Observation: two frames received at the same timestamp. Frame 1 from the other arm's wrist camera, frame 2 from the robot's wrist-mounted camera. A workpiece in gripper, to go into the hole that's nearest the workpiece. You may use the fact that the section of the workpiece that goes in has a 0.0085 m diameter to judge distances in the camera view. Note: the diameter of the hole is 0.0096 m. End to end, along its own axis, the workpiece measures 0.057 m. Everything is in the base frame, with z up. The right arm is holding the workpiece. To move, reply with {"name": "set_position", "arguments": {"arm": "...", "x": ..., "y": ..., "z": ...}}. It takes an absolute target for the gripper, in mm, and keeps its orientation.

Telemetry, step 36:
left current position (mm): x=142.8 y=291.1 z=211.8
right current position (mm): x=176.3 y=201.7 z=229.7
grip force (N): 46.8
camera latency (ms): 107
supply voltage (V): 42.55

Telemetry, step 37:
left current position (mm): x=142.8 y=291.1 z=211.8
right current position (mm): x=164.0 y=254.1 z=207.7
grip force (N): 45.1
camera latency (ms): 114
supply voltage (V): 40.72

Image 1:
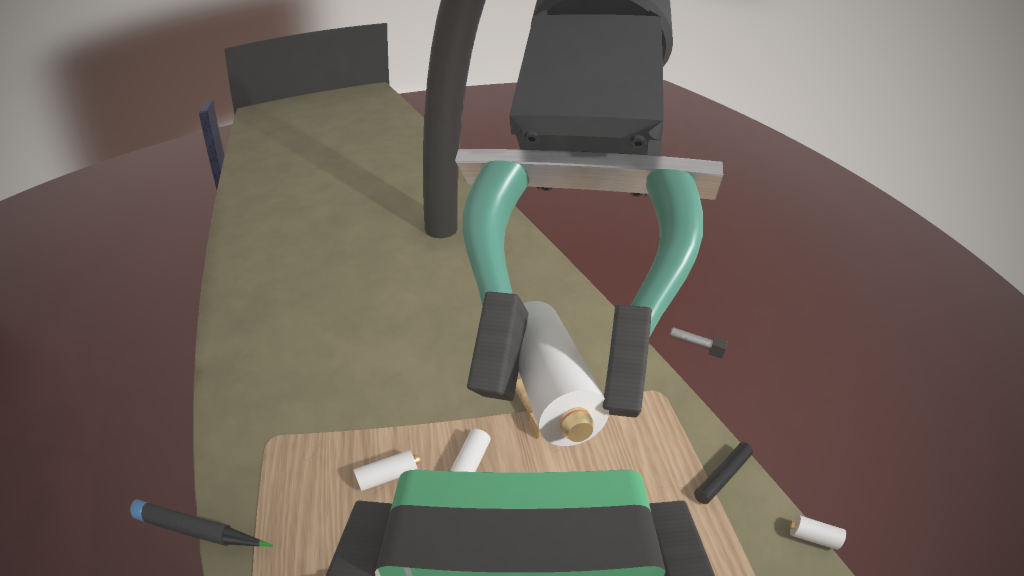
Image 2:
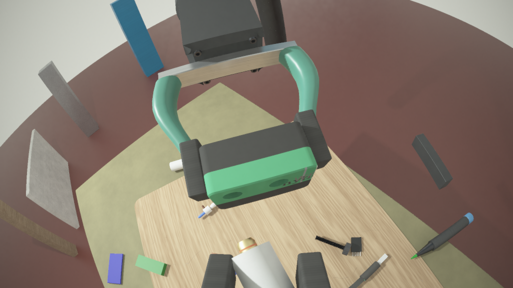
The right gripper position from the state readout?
x=164.0 y=254.1 z=207.7
